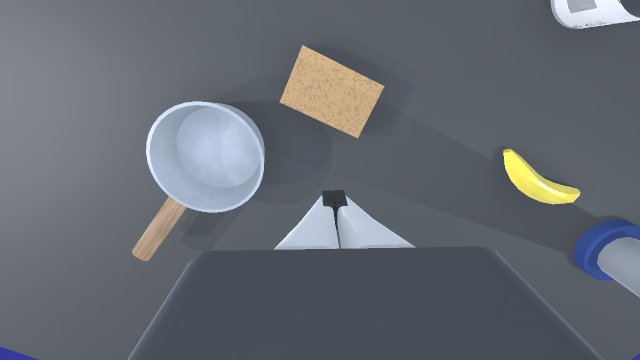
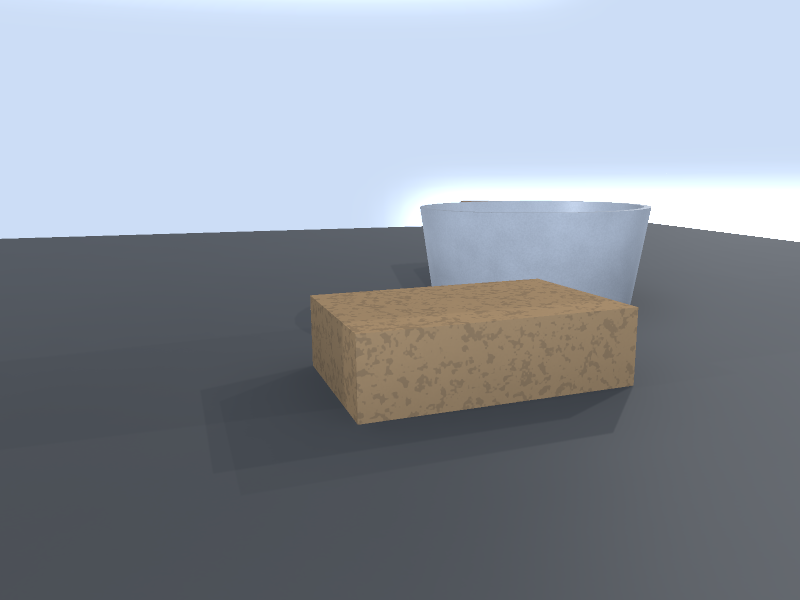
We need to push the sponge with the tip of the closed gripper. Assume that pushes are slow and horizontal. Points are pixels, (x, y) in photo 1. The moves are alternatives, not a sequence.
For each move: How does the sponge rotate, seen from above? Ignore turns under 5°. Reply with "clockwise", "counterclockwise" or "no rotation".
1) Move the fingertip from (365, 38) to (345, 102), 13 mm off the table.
clockwise
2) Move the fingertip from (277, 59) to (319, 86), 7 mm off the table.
no rotation
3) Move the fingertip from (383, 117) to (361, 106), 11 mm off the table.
no rotation
